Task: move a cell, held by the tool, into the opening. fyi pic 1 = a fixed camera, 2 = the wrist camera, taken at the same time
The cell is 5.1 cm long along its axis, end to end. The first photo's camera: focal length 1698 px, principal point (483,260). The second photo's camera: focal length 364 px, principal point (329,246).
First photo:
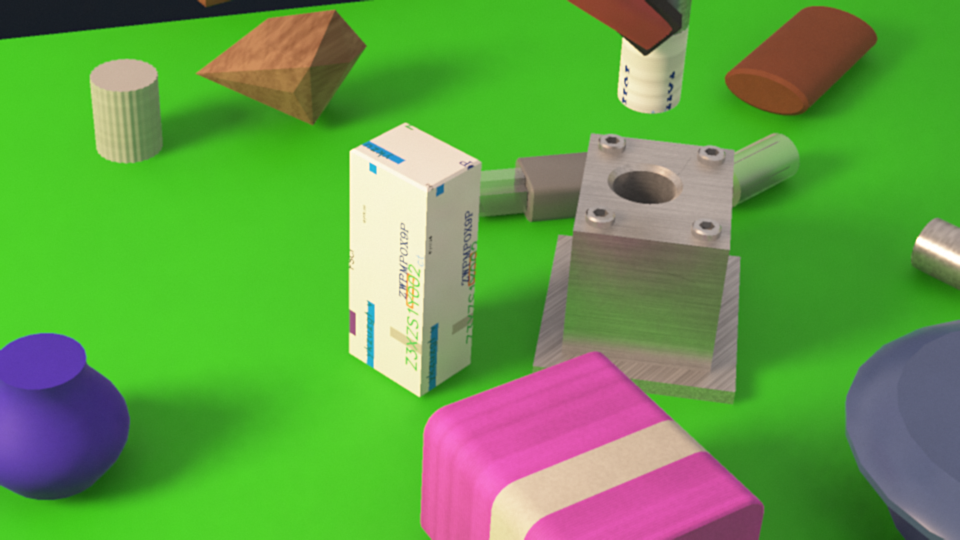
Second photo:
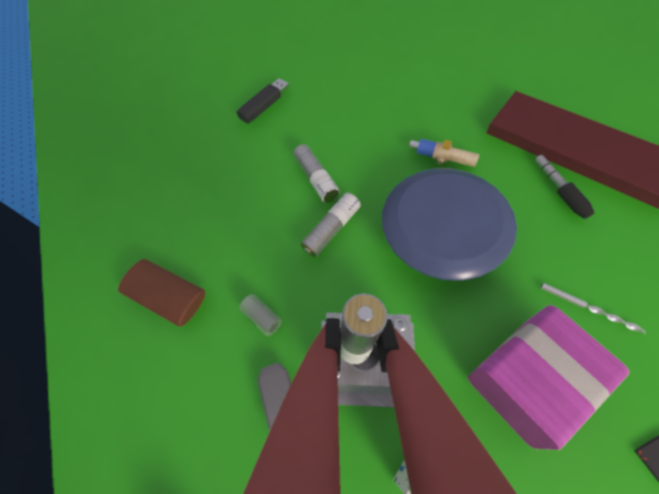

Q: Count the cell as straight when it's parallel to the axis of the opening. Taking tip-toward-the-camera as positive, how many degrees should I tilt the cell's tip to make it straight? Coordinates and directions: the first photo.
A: 5.1 degrees
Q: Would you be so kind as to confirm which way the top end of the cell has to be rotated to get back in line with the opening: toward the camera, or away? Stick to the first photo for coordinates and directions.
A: Away
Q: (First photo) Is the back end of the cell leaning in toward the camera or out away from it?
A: toward
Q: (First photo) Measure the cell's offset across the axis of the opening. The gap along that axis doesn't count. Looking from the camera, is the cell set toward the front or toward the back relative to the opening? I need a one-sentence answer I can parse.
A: It is set toward the back.
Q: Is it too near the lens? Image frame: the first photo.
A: No
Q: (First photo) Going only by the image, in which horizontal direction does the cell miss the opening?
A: Leftward
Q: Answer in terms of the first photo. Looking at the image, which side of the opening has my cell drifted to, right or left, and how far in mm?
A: Left, 1.6 mm
